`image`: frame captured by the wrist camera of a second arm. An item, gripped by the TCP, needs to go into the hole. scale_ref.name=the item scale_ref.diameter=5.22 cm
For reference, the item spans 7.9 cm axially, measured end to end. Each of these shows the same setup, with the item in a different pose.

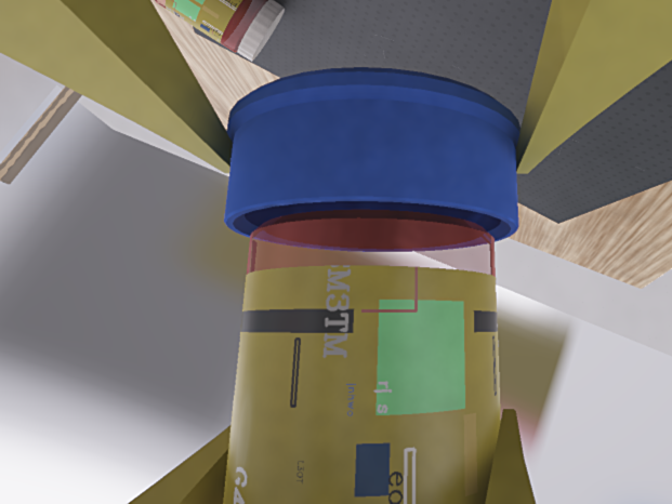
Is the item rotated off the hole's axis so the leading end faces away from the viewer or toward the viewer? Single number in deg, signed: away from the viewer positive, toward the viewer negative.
0
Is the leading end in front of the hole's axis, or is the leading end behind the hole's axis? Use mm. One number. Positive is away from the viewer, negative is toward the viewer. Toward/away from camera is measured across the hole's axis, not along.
0.0

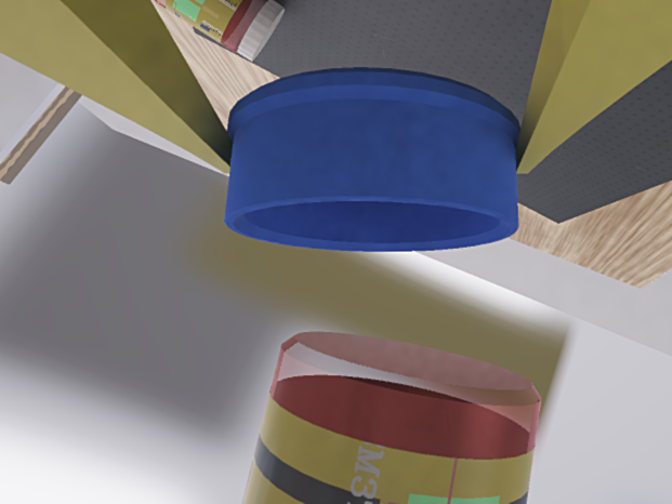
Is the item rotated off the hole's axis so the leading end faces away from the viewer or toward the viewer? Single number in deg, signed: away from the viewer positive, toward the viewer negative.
-5
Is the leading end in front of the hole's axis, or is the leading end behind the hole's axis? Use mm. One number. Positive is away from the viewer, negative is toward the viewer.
-2.9

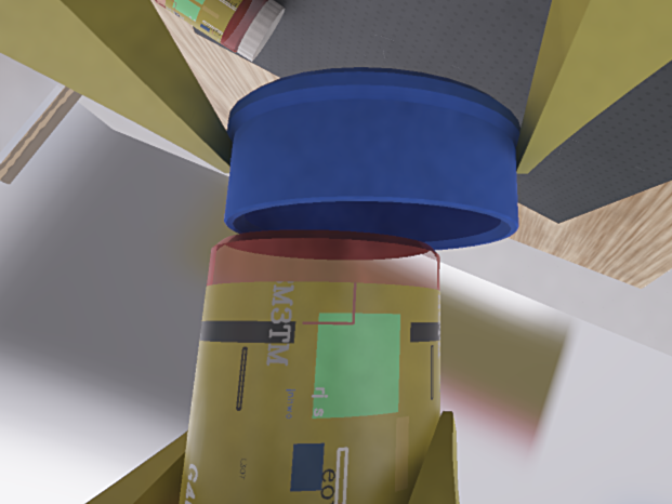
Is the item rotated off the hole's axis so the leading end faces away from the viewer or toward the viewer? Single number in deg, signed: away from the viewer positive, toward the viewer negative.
0
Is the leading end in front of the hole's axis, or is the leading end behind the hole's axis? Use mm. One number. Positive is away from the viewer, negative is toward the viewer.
11.1

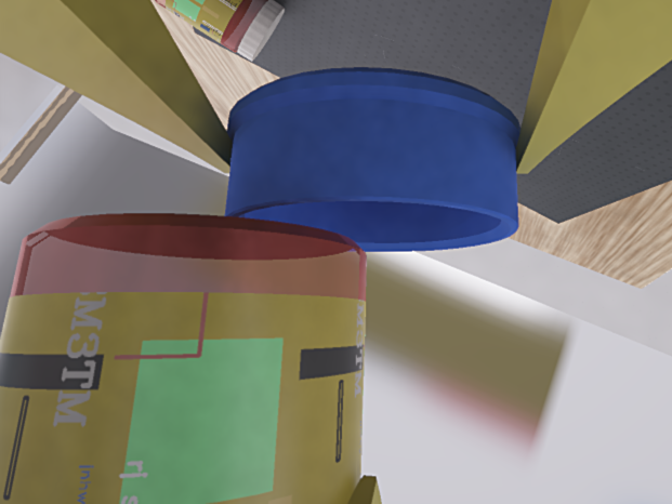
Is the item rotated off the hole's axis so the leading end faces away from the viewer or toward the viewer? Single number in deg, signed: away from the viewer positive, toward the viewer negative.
0
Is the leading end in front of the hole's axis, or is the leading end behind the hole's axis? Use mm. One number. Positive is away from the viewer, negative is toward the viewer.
-17.0

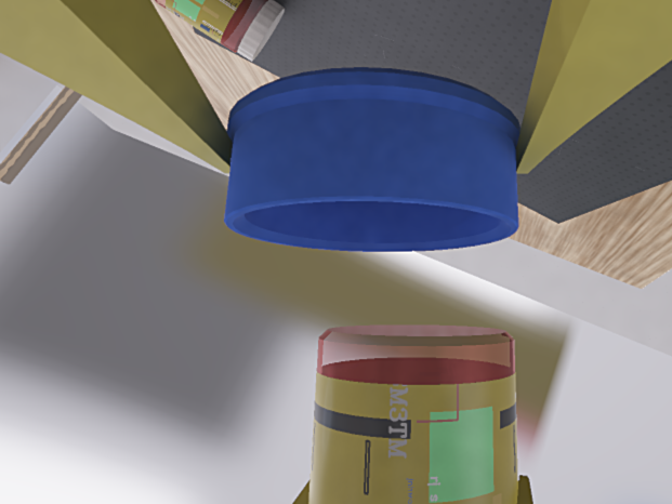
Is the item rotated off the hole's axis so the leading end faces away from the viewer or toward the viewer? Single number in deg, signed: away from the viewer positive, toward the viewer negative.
-3
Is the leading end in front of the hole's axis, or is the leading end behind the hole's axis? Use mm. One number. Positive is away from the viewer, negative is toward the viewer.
31.9

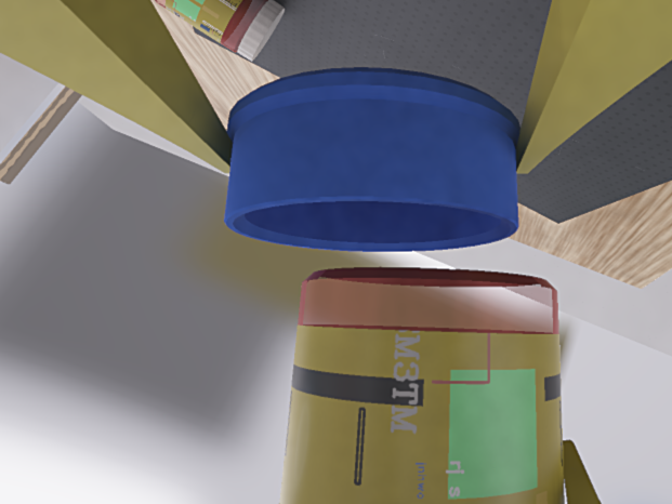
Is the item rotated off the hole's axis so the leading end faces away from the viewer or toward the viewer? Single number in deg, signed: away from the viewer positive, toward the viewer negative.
-1
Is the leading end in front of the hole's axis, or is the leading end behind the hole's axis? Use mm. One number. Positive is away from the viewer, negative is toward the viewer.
-3.7

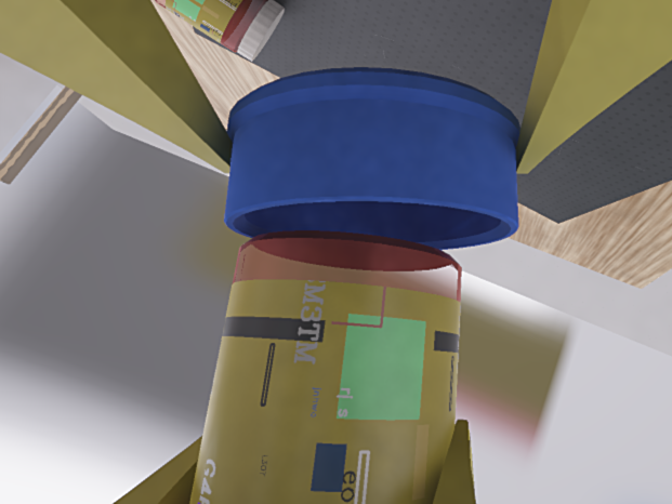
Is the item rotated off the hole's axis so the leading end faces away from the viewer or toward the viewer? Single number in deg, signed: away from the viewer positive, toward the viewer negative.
3
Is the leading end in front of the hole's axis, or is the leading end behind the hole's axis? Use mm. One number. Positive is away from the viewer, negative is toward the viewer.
12.1

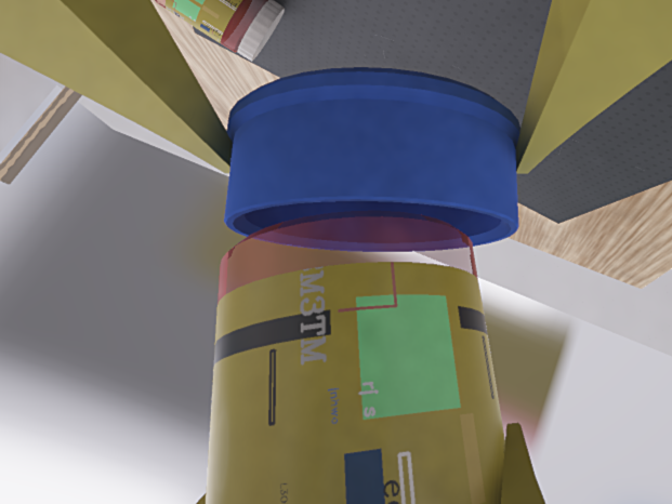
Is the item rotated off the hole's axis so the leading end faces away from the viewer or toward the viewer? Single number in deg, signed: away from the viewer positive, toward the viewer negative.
11
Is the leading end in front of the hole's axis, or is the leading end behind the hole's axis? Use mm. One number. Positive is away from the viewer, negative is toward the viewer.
-1.1
